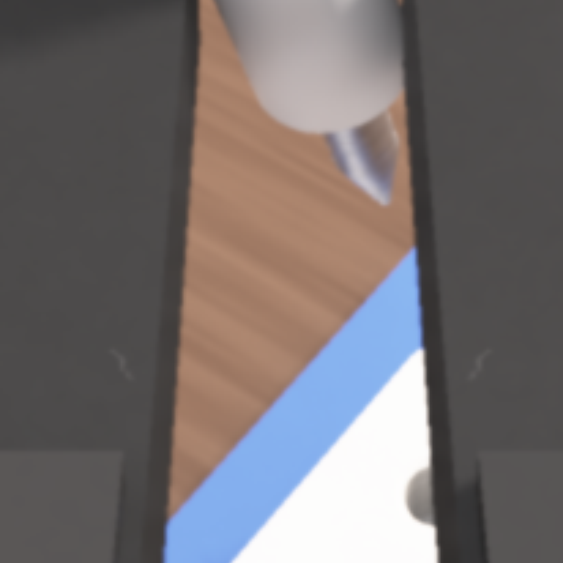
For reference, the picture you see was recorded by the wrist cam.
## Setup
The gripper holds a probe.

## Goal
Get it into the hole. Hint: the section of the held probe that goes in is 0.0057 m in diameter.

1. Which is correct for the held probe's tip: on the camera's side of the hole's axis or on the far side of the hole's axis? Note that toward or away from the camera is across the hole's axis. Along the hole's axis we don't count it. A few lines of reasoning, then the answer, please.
Tip at (385, 201), hole at (435, 493)
Gap along the axis ≈ 55.7 mm
Pushed straight in, it lands at (406, 475)
Its miss has a component of 18.9 px away from the camera
Scale that way ≈ 9.02 px/mm
Offset = 18.9 / 9.02 = 2.1 mm
So: far side
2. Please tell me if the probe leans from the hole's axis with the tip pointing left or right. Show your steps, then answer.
Tip at (385, 201)
20 mm back along its center line: (336, 72)
If it were straight, that would be at (375, 67)
The difference has a component of 39.7 px left
At about 12.84 px/mm, that's 39.7 / 12.84 = 3.1 mm
Its back end leans asin(3.1 / 20) = 9° that way, so its tip points right
So: right
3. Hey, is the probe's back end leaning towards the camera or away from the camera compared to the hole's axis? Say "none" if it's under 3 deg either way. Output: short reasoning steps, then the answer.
Tip at (385, 201)
20 mm back along its center line: (336, 72)
If it were straight, that would be at (375, 67)
The difference has a component of 0.7 px towards the camera
At about 10.6 px/mm, that's 0.7 / 10.6 = 0.1 mm
Its back end leans asin(0.1 / 20) = 0° that way
So: none
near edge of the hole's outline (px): (437, 524)
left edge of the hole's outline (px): (402, 494)
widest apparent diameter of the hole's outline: 65 px
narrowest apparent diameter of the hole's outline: 61 px
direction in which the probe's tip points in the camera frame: [0.22, 0.60, 0.77]
